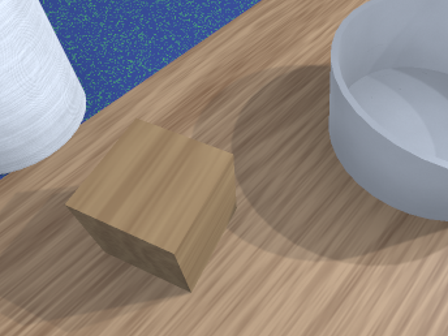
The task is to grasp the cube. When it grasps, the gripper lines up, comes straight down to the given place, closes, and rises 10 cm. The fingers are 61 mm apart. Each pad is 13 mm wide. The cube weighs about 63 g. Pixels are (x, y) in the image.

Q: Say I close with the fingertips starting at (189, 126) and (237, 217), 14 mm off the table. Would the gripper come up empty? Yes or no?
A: Yes
